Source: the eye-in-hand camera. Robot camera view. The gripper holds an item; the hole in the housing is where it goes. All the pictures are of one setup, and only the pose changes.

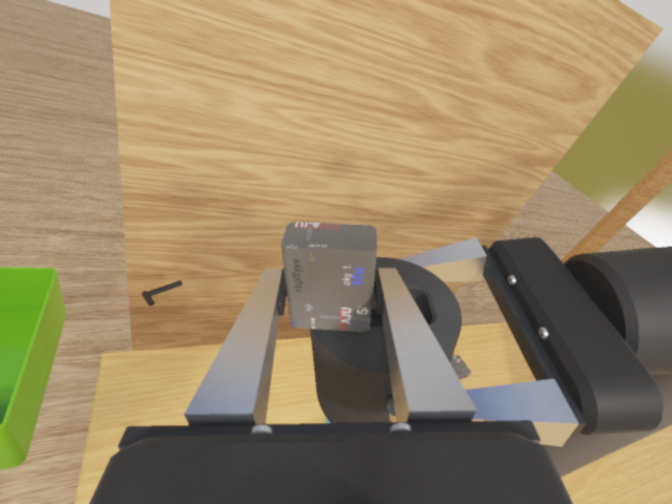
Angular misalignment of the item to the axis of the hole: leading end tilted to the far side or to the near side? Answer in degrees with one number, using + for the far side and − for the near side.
-2
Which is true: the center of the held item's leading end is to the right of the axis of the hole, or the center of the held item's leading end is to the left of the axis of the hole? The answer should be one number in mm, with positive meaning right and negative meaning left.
-26.3
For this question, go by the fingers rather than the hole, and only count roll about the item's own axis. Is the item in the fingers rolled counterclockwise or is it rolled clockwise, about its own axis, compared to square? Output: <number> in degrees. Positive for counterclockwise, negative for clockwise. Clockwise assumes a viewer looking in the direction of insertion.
-5
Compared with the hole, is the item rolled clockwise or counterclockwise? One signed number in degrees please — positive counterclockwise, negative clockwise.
-5
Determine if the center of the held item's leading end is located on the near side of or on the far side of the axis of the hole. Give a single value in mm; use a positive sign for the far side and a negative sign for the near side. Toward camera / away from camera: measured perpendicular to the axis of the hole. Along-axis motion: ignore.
-11.1
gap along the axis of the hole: 3.3 mm

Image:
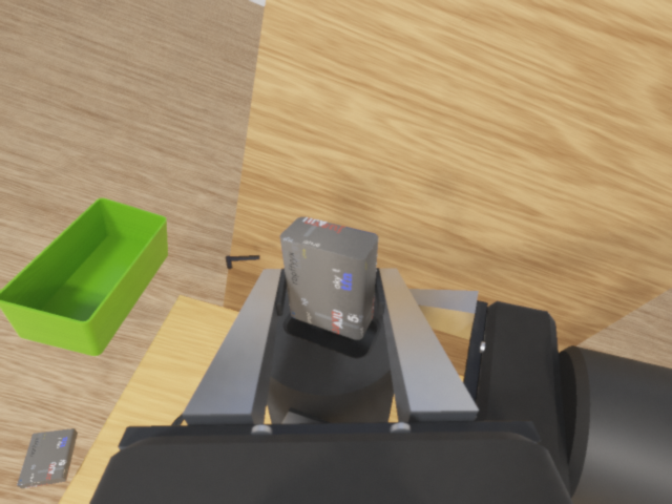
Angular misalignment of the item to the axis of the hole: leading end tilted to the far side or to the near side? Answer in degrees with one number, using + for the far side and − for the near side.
0
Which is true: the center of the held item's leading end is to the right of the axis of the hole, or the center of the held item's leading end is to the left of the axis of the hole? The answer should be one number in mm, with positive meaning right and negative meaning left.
0.0
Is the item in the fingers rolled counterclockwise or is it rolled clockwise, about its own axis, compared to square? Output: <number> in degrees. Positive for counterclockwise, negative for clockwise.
-26
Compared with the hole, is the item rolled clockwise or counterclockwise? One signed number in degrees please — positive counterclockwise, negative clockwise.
-1
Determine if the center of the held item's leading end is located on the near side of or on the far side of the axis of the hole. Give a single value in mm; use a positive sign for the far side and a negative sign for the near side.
-2.1
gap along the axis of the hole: 9.5 mm

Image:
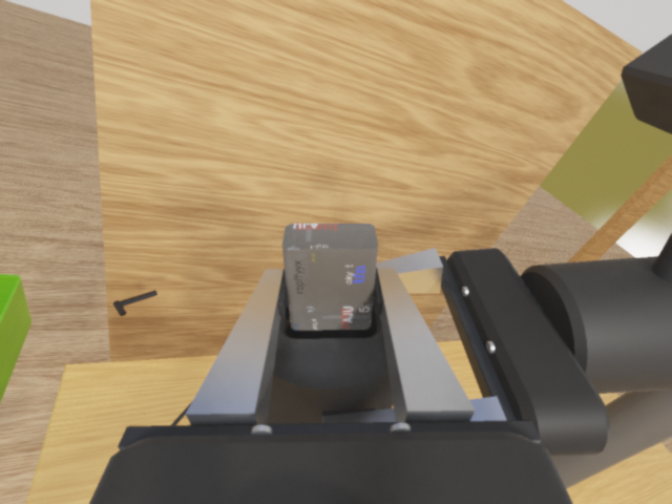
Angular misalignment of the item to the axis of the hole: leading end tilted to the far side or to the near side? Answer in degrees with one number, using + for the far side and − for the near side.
0
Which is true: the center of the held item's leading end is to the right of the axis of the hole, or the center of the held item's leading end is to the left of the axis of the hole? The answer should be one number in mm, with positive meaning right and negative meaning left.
0.0
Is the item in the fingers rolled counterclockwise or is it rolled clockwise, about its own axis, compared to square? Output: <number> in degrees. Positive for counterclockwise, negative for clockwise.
0
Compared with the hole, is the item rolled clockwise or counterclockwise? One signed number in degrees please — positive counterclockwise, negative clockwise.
0
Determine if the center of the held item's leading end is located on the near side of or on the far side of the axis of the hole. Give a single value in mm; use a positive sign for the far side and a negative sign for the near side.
0.0
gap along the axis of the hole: 0.1 mm

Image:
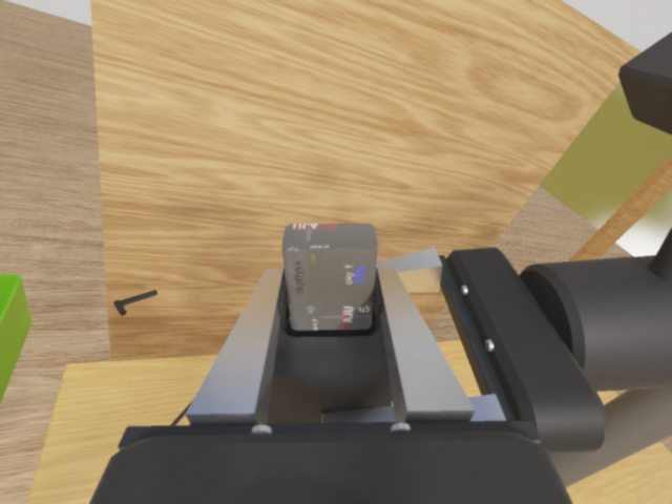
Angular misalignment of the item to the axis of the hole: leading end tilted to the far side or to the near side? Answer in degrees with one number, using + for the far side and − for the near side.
0
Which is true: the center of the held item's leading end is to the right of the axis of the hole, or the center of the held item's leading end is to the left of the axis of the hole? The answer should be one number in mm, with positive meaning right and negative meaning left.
+0.2
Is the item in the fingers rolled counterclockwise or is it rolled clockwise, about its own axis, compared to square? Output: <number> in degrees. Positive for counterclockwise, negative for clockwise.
0
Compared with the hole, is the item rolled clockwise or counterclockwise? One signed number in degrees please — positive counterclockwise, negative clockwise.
0
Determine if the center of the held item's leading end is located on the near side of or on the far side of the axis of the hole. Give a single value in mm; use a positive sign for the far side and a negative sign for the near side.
-1.0
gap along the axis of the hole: 0.3 mm

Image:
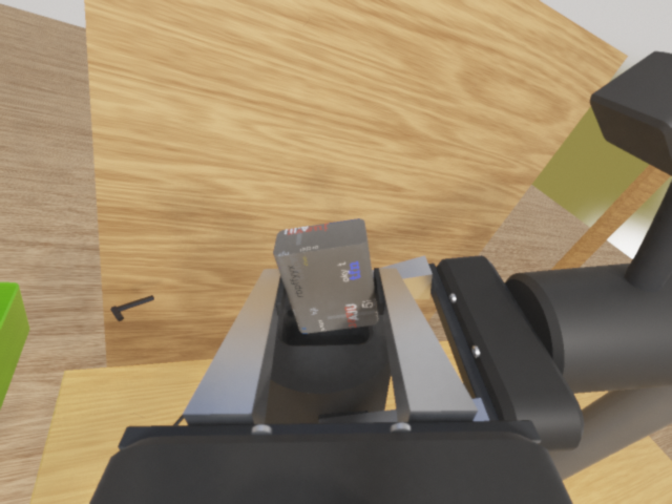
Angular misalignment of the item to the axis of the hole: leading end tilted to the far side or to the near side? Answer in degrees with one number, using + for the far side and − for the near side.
0
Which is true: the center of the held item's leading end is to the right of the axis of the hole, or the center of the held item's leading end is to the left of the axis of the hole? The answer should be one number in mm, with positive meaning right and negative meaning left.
+6.1
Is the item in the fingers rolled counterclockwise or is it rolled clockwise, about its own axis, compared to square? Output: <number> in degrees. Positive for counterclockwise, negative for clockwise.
0
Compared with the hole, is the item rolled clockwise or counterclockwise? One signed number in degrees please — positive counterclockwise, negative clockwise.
-1
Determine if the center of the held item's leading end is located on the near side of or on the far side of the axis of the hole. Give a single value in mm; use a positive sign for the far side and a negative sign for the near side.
-4.0
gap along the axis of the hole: 10.2 mm

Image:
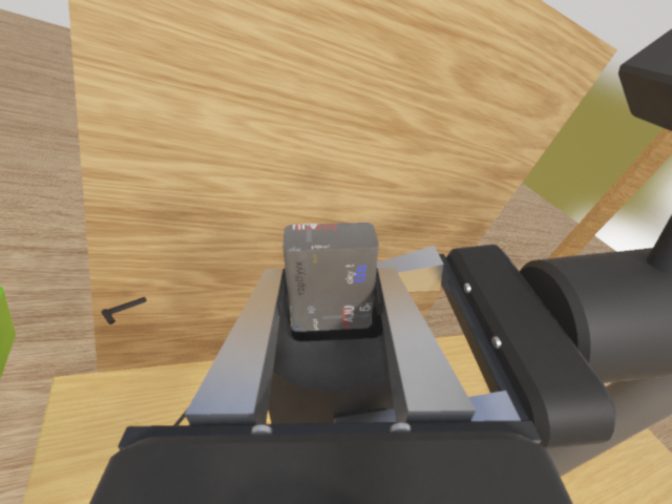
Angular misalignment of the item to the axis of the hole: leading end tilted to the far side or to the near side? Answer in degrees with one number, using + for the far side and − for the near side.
0
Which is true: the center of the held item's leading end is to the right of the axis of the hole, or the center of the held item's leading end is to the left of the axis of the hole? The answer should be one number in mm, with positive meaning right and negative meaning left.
-2.7
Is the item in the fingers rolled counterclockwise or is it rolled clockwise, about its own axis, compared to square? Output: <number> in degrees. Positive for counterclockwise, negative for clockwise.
+3
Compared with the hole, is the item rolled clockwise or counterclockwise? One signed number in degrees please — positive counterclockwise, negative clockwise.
0
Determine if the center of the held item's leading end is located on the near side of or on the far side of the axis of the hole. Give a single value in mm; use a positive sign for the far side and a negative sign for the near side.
+0.7
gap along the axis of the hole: 0.2 mm

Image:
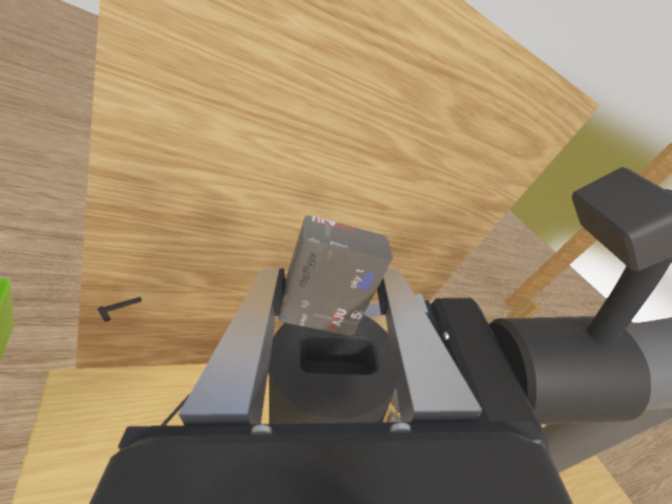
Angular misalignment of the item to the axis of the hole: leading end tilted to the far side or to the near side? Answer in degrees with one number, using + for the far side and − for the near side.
-2
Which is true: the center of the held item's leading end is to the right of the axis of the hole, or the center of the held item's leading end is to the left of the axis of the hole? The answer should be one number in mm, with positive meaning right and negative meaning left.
-13.5
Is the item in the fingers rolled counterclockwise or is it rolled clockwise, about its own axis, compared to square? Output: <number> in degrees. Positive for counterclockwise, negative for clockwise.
0
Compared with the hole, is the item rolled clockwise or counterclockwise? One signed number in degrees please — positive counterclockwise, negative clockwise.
-2
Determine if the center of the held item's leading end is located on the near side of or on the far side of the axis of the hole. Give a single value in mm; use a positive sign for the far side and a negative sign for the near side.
-12.4
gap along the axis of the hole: 41.7 mm

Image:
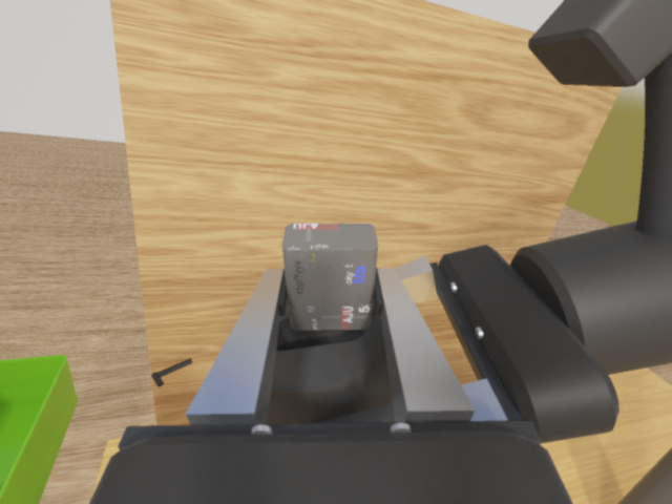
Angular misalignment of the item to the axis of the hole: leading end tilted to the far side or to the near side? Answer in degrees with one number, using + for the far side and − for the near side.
+12
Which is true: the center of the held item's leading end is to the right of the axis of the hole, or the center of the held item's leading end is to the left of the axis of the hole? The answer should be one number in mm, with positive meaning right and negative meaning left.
+7.2
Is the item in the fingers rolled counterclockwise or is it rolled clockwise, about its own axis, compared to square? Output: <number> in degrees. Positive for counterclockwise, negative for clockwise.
0
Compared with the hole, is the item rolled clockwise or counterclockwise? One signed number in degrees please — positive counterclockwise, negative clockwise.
0
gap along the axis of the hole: 4.7 mm
